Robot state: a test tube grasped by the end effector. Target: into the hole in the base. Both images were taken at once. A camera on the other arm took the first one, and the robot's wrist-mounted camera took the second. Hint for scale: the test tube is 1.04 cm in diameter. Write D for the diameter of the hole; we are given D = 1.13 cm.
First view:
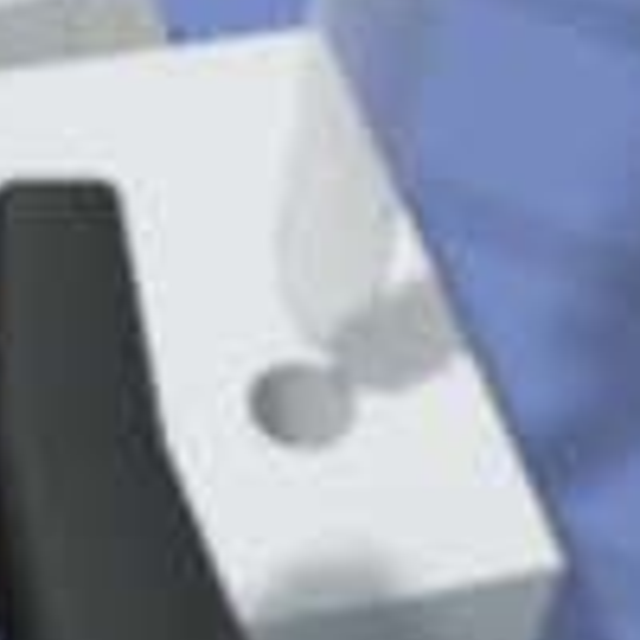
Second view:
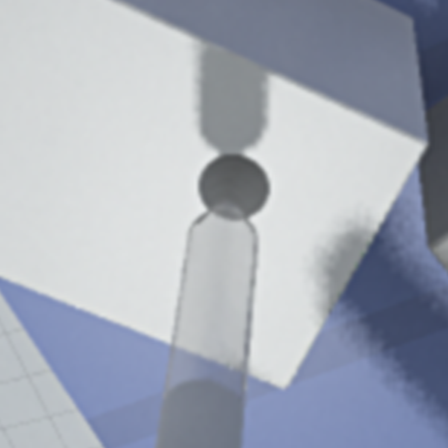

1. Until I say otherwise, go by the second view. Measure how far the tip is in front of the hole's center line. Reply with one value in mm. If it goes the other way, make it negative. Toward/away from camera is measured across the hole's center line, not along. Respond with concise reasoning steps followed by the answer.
The second view: tip at (226,208), hole at (234,187)
The first view: tip at (317,340), hole at (302,405)
Let g be the gap along the axis, d the offset away from the second view's camera, and s the offset to the right in the second view
s ≈ -0.8 mm
In the second view it looks 3.1 mm out along the axis: 0.47 g + 0.88 d = 3.1
In the first view it looks 6.5 mm out along the axis: 0.62 g - 0.57 d - 0.53 s = 6.5
Solving: g = 8.7 mm, d = -1.1 mm
Final answer: 1.1
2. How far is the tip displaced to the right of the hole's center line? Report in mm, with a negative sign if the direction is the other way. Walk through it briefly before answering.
Tip at (226,208), hole at (234,187)
Gap along the axis ≈ 8.6 mm
Pushed straight in, it lands at (229,180)
Its miss has a component of 5.5 px to the left
Scale that way ≈ 6.52 px/mm
Offset = 5.5 / 6.52 = 0.8 mm
Final answer: -0.8
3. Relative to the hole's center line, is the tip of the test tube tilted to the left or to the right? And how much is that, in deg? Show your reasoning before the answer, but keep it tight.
Tip at (226,208)
50 mm back along its center line: (203,410)
If it were straight, that would be at (211,408)
The difference has a component of 8.2 px to the left
At about 8.02 px/mm, that's 8.2 / 8.02 = 1.0 mm
Its rear end leans asin(1.0 / 50) = 1° that way, so its tip points to the right
Final answer: Right, 1°
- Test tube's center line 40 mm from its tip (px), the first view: (369,35)
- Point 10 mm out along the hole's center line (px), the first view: (315,341)
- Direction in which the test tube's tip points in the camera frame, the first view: [-0.01, 0.62, 0.78]
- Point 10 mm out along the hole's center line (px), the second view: (231,220)
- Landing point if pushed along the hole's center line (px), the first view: (305,395)
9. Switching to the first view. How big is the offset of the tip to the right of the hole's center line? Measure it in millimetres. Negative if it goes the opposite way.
0.1
